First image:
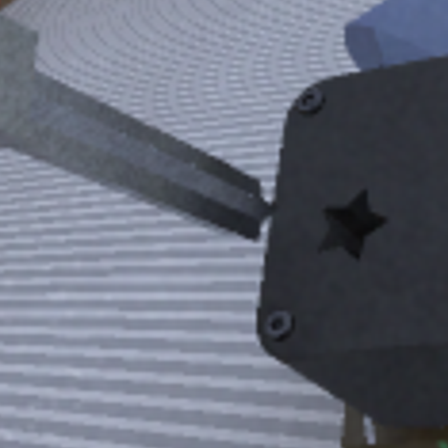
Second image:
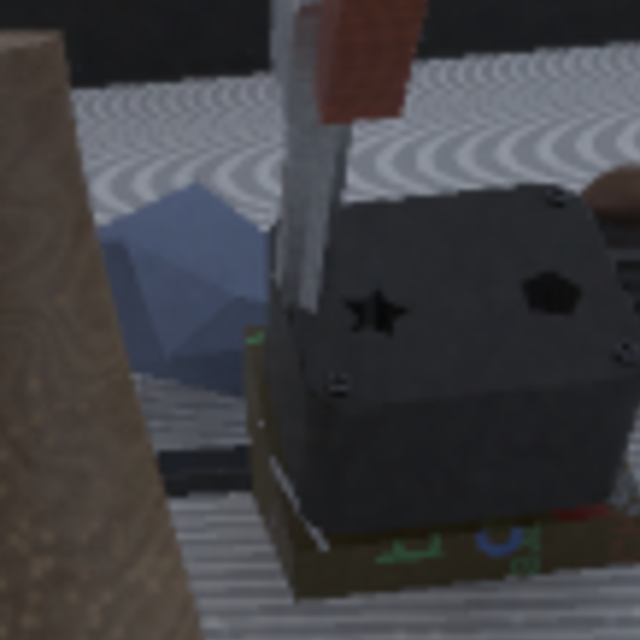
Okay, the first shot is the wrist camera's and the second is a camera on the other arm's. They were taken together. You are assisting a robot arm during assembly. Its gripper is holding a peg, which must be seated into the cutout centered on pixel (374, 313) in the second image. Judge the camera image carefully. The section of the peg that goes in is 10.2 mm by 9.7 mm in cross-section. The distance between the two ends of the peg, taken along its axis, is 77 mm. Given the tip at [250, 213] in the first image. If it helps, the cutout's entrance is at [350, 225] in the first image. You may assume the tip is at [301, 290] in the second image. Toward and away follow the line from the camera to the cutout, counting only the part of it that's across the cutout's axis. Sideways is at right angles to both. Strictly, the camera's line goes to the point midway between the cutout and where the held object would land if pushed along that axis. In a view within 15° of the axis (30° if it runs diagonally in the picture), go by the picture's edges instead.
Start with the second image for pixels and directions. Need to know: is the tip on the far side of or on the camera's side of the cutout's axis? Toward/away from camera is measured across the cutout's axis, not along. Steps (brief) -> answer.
The second image: tip at [301, 290], cutout at [374, 313]
The first image: tip at [250, 213], cutout at [350, 225]
Let g be the gap along the axis, d the offset away from the second image's camera, and s the offset to the right in the second image
s ≈ -13.1 mm
In the second image it looks 2.6 mm out along the axis: 0.68 g + 0.73 d + 0.02 s = 2.6
In the first image it looks 8.8 mm across the axis (down is positive): -0.88 d - 0.47 s = 8.8
Solving: g = 7.4 mm, d = -3.0 mm
Final answer: Camera's side
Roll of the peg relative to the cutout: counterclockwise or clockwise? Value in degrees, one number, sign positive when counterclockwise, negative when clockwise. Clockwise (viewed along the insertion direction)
0
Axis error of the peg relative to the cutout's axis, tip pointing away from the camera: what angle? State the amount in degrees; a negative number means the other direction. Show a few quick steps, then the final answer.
Tip at [301, 290]
30 mm back along its center line: [312, 185]
If it were straight, that would be at [308, 160]
The difference has a component of 22.2 px towards the camera
At about 4.25 px/mm, that's 22.2 / 4.25 = 5.2 mm
Its back end leans asin(5.2 / 30) = 10° that way, so its tip points away from the camera
Final answer: 10
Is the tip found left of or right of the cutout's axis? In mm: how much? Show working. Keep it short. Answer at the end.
Tip at [301, 290], cutout at [374, 313]
Gap along the axis ≈ 7.4 mm
Pushed straight in, it lands at [299, 319]
Its miss has a component of 74.3 px left
Scale that way ≈ 5.68 px/mm
Offset = 74.3 / 5.68 = 13.1 mm
Final answer: 13.1 mm left
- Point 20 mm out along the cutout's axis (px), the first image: [282, 164]
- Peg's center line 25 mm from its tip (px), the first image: [147, 166]
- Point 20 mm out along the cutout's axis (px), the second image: [383, 232]
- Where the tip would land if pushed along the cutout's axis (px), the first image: [275, 233]
